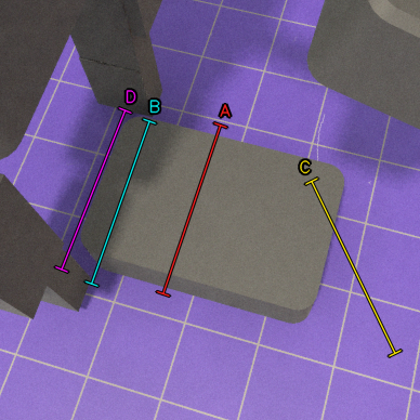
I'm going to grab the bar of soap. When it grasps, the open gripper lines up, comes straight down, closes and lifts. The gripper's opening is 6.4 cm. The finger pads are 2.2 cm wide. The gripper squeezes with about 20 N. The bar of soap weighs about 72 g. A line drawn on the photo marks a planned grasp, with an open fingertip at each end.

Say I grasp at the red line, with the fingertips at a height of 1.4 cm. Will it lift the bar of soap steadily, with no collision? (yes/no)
yes
